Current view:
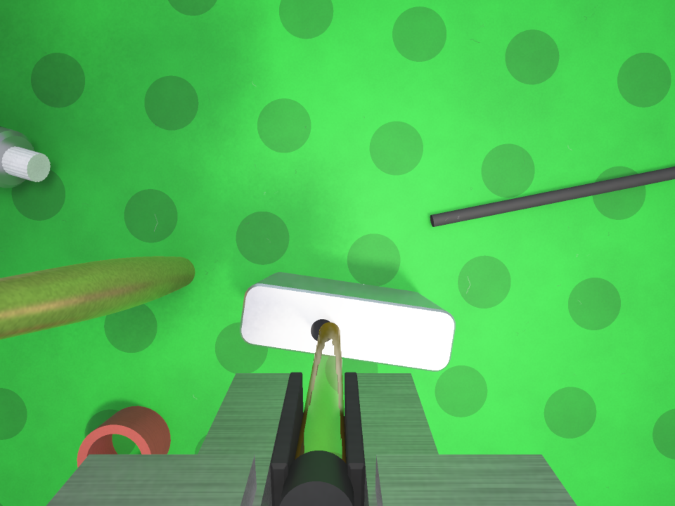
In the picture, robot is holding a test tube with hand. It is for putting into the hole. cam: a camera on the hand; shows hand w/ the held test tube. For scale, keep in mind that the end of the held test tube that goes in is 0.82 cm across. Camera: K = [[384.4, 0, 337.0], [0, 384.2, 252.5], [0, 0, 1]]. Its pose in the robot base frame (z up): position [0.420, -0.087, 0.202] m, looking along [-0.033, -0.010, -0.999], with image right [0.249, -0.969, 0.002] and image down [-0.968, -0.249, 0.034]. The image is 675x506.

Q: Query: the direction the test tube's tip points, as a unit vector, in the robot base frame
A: [0.00, 0.00, -1.00]

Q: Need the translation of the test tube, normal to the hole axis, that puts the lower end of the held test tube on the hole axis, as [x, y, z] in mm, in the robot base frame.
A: [-0.6, 2.8, 0.0]

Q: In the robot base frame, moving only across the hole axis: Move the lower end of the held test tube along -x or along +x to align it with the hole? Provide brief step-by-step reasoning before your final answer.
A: Move right ≈ -2.9 mm, along [0.25, -0.97, 0.00]
Move toward the bottom of the picture ≈ -0.1 mm, along [-0.97, -0.25, 0.00]
x: -2.9 × 0.25 + -0.1 × -0.97 = -0.6 mm
Final answer: -x

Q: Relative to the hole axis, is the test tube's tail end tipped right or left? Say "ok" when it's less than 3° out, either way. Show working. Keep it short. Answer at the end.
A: Tip at (329, 332)
50 mm back along its center line: (326, 380)
If it were straight, that would be at (326, 380)
The difference has a component of 0.0 px right
At about 3.98 px/mm, that's 0.0 / 3.98 = 0.0 mm
Its tail end leans asin(0.0 / 50) = 0° that way
Final answer: ok
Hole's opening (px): (322, 330)
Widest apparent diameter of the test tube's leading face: 19 px
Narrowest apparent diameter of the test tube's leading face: 19 px
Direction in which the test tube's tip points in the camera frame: [0.00, -0.03, 1.00]
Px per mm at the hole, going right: 2.6
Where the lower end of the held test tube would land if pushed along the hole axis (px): (330, 331)
